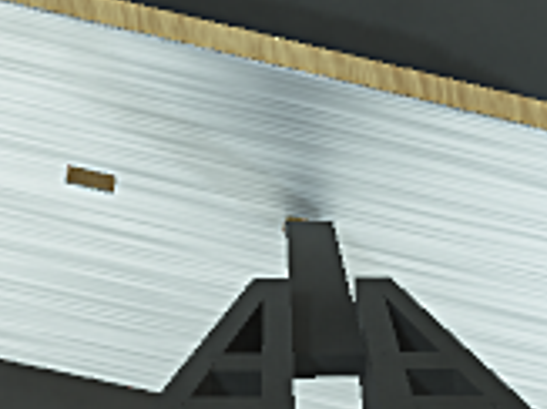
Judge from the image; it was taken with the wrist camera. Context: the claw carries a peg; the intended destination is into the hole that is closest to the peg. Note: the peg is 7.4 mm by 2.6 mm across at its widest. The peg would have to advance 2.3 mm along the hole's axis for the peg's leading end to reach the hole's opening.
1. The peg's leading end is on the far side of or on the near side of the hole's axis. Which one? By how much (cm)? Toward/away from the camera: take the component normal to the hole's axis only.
near side, 0.08 cm
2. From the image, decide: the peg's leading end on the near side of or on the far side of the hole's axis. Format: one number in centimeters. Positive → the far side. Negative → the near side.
-0.08
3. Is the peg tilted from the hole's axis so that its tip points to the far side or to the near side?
far side
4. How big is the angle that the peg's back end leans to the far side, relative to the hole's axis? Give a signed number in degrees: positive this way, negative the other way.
-5
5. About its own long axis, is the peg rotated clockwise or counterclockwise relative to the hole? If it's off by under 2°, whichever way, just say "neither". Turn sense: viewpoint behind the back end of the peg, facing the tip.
counterclockwise
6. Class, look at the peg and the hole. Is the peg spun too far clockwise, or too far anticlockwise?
anticlockwise
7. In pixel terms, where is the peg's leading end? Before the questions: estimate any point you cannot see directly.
(309, 229)
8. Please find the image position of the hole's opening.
(308, 229)
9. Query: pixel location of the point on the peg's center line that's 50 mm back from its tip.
(325, 340)
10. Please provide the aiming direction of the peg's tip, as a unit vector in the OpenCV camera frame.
[0.01, -0.15, 0.99]
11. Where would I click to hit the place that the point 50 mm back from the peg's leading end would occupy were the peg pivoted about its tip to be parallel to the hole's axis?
(332, 378)
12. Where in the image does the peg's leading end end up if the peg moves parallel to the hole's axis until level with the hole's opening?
(308, 224)
